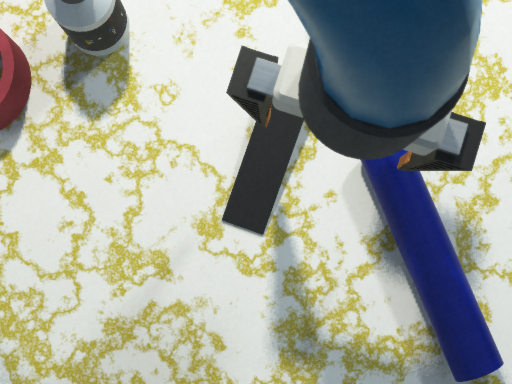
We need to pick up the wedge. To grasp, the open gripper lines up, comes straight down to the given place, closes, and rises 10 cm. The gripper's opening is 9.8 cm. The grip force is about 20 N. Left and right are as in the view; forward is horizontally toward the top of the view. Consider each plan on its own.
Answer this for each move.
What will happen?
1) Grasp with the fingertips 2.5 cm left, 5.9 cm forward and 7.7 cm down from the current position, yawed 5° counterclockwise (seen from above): A finger catches its edge, and pushes it aside.
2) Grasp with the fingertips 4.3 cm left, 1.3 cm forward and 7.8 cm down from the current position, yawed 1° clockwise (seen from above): It's held firmly, and lifts cleanly.
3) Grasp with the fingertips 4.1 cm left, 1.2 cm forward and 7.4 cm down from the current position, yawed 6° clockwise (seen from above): It's held firmly, and lifts cleanly.
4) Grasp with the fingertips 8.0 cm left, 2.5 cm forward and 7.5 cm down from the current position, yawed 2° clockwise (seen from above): A finger hits the wedge on the way in.
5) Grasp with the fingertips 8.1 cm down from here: A finger hits the plastic rod on the way in.
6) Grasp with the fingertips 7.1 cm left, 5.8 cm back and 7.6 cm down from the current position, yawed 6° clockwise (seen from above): The fingers miss it, and close on air.
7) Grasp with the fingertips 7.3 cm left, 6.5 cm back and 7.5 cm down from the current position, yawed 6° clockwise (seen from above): The fingers miss it, and close on air.
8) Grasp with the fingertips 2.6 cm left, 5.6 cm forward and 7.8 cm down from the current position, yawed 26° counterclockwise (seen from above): It slips out as the fingers close.
